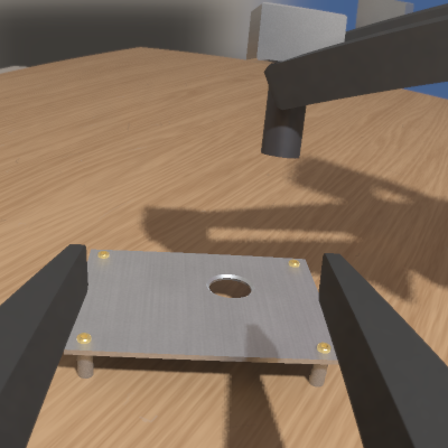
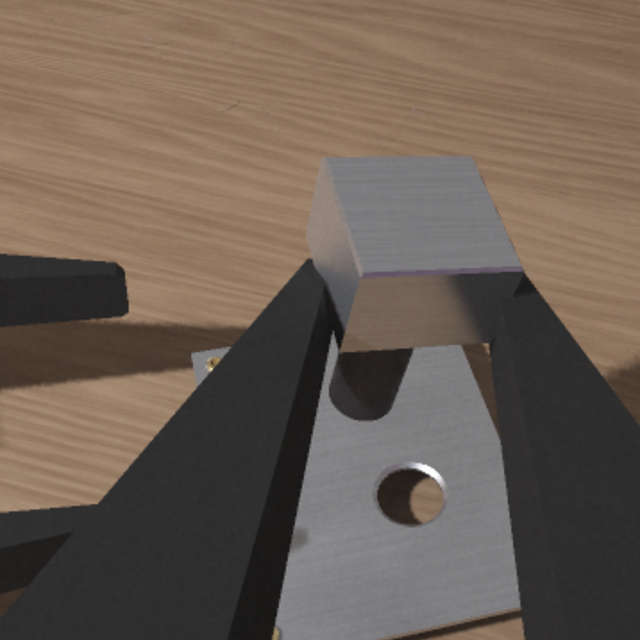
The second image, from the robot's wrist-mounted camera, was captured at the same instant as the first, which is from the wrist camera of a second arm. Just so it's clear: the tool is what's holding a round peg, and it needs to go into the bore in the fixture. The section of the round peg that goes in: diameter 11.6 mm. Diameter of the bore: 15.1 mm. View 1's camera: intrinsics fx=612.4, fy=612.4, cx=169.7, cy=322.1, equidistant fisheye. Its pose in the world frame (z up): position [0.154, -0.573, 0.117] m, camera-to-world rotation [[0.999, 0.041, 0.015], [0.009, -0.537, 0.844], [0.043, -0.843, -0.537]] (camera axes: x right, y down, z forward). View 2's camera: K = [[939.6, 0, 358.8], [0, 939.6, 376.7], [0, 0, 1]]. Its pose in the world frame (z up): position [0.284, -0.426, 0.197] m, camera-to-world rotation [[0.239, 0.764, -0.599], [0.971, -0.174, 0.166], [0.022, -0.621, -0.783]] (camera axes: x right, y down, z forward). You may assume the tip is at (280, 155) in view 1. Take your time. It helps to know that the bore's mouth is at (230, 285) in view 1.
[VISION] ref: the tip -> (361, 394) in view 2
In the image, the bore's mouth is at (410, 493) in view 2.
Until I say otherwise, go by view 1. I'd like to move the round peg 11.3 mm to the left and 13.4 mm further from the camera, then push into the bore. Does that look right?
Not yet. Swing the round peg's rear end 10° nearer to the camera, pivoting on its tip. Then make that move, and push it straight in.
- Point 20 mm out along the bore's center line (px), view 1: (235, 234)
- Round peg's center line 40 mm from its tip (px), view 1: (295, 22)
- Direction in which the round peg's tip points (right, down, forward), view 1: [-0.09, 0.92, 0.39]
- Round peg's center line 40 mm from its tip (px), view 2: (416, 226)
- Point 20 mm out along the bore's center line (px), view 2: (416, 444)
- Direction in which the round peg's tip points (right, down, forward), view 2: [-0.19, 0.61, 0.77]
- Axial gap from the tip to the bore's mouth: 53.3 mm
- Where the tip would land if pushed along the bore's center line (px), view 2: (355, 541)
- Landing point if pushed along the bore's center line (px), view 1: (260, 308)
